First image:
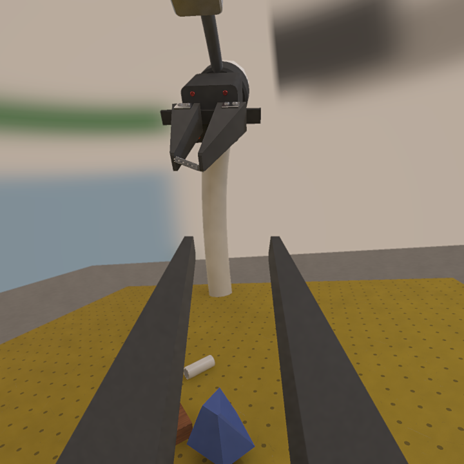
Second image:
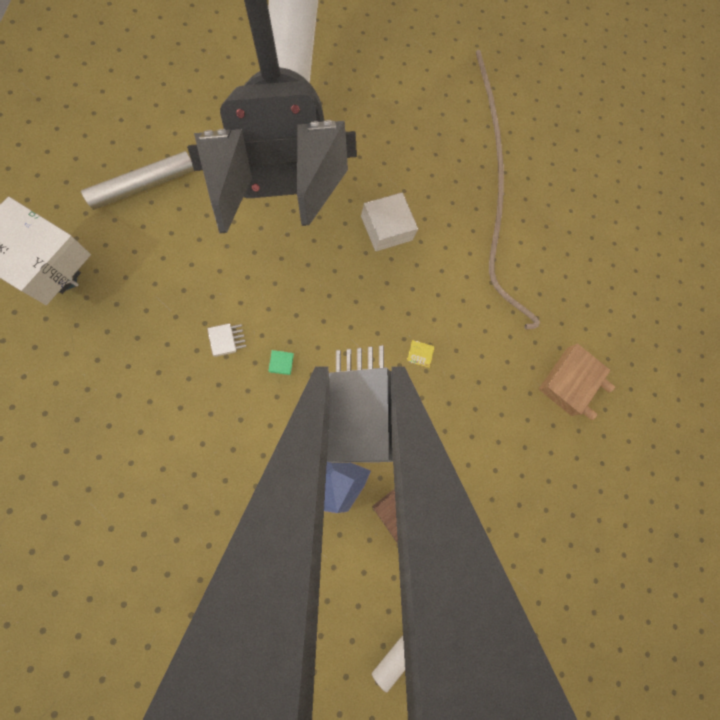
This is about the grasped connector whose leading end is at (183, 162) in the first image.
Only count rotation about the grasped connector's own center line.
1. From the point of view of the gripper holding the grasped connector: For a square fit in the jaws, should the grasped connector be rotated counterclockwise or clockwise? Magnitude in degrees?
Clockwise, 20 degrees

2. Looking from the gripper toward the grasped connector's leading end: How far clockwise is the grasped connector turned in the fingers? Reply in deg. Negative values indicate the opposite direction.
-20

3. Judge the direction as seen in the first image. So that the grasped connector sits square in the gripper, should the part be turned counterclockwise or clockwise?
Counterclockwise

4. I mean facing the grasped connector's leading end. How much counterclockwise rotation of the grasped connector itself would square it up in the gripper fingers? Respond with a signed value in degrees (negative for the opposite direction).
20
